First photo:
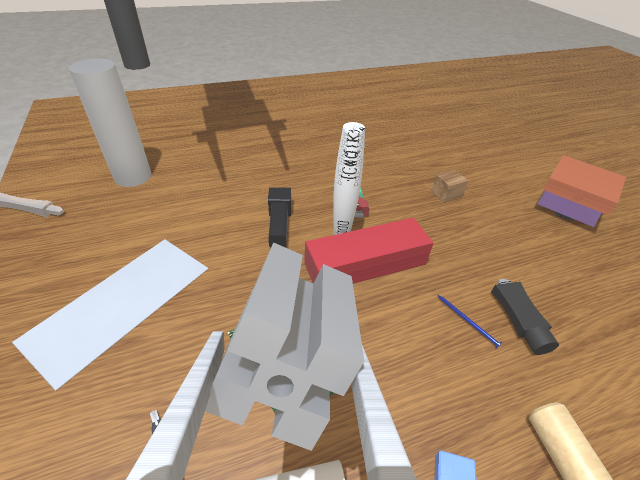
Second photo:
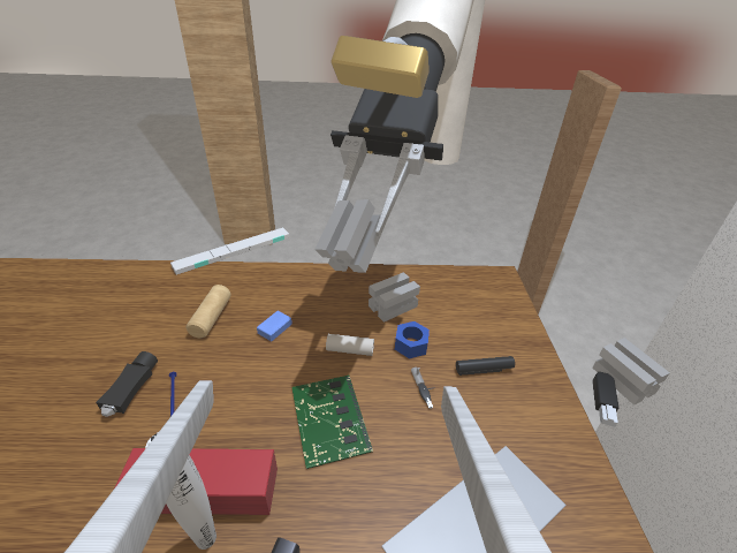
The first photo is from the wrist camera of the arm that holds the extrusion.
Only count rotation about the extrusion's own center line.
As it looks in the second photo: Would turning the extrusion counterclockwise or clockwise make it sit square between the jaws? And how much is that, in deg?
Clockwise, 21°

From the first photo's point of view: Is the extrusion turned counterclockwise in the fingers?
No

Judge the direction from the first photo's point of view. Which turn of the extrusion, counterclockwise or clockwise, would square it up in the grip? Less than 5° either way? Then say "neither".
Counterclockwise
